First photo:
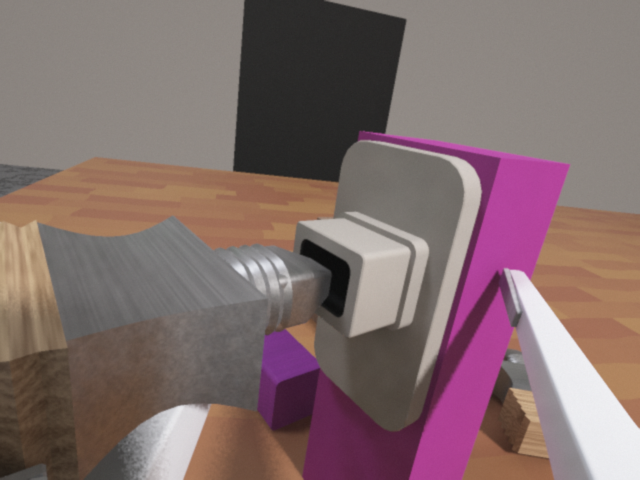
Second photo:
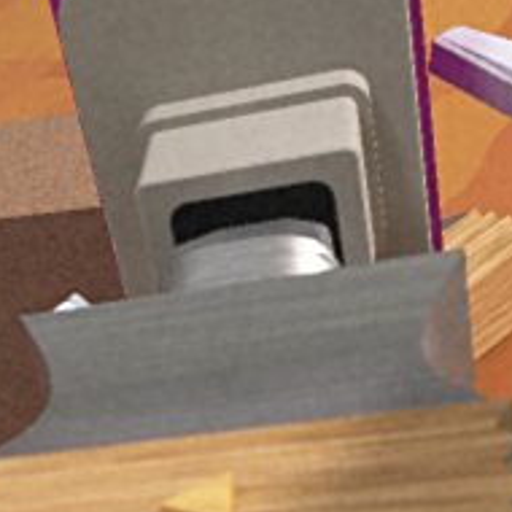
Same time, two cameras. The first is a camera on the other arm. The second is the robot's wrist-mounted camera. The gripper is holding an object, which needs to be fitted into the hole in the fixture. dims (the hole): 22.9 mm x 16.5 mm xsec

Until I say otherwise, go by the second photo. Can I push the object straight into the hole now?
Yes. It's lined up and straight, so slide it straight in.
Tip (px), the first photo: (318, 276)
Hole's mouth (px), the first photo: (321, 276)
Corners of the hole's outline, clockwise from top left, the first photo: (302, 238), (350, 265), (341, 318), (296, 285)
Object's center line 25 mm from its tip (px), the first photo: (241, 291)
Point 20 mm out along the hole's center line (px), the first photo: (262, 287)
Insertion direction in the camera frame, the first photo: [0.78, -0.09, 0.62]
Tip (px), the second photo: (258, 249)
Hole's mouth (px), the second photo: (257, 246)
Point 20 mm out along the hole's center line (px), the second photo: (252, 314)
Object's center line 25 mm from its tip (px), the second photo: (251, 337)
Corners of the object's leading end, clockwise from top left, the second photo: (214, 230), (293, 217), (302, 268), (224, 280)
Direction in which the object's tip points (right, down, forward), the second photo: [0.16, -0.61, 0.78]
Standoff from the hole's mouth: 1.3 mm
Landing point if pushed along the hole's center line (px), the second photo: (258, 245)
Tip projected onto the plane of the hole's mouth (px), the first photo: (321, 276)
